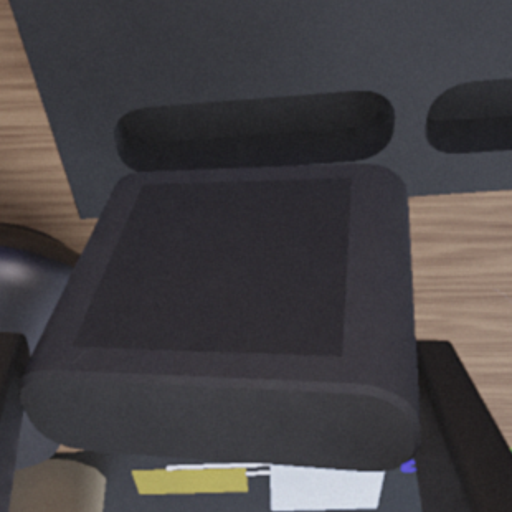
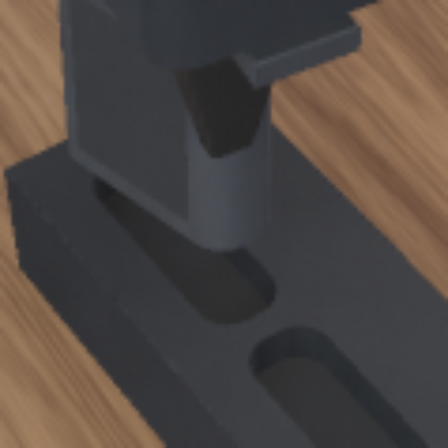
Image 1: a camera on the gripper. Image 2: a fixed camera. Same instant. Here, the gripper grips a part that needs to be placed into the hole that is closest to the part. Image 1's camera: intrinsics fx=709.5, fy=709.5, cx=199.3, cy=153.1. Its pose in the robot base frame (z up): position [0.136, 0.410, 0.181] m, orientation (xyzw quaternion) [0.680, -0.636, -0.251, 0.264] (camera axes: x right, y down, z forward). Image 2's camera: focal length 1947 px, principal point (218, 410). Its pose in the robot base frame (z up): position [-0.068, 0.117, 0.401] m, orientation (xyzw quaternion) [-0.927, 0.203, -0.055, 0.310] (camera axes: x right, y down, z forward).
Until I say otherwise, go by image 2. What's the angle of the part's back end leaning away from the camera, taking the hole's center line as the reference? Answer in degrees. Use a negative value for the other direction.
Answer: 13

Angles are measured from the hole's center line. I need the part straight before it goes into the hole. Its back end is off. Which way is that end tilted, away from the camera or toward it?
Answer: Away from the camera.

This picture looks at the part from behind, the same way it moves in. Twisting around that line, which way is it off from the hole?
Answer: Counterclockwise.

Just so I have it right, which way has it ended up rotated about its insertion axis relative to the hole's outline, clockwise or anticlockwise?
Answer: Anticlockwise

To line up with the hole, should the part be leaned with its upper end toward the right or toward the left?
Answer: Its upper end should be leaned toward the left.

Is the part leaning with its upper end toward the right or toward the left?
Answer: Its upper end is leaning toward the right.

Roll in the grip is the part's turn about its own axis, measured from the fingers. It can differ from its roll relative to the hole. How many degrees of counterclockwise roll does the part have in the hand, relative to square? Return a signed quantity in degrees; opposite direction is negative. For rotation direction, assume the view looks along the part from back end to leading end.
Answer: 13

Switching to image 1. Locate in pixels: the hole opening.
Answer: (253, 135)

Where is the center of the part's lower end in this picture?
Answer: (254, 204)

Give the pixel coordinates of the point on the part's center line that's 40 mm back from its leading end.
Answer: (216, 373)

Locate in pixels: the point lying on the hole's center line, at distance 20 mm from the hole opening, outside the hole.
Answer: (258, 205)

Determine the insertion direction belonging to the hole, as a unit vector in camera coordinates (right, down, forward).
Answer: [0.01, -0.68, 0.73]

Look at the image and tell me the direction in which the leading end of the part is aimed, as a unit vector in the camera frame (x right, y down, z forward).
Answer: [0.20, -0.57, 0.80]

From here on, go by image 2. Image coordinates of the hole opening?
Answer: (182, 235)

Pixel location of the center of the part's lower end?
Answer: (166, 188)

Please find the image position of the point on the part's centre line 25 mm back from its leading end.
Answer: (163, 88)

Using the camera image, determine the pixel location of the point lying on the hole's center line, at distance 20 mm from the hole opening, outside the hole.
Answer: (178, 174)

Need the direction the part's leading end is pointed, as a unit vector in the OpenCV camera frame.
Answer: [0.01, 0.77, 0.64]

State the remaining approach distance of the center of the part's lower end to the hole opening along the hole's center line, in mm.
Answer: 17 mm

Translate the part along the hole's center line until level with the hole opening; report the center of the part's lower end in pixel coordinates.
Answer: (169, 239)

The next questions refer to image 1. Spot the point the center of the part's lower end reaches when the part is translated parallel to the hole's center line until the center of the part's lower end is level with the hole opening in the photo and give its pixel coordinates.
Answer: (250, 145)
